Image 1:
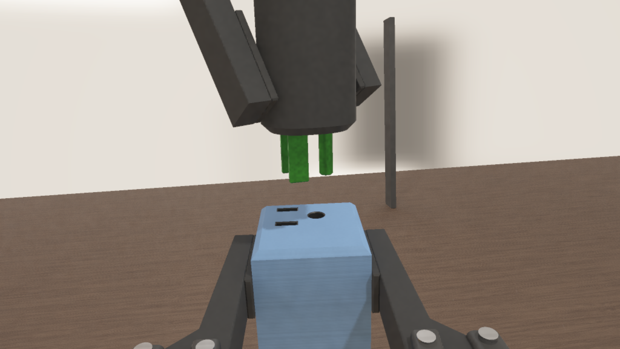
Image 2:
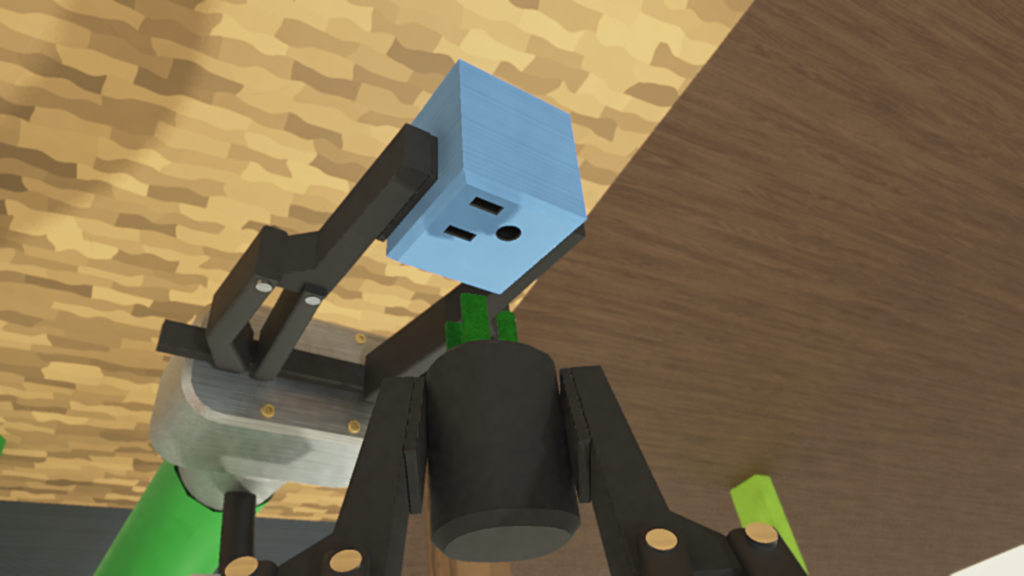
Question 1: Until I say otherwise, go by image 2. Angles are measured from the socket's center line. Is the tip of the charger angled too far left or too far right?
Too far left

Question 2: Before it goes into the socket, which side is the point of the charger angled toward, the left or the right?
It's angled toward the left.

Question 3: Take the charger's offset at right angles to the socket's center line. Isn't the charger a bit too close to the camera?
No

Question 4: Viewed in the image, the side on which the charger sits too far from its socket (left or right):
Left

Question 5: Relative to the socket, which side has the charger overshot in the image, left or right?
Left

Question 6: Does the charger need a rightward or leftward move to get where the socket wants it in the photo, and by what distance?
Rightward, 2.8 mm

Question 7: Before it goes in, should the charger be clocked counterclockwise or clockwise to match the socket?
clockwise

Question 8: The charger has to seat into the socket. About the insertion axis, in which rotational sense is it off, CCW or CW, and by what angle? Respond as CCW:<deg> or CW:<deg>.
CCW:13.2

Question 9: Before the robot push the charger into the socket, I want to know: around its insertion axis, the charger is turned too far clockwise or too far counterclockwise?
Too far counterclockwise

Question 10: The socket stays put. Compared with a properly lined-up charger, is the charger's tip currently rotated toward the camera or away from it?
The tip is rotated 2.4° away from the camera.
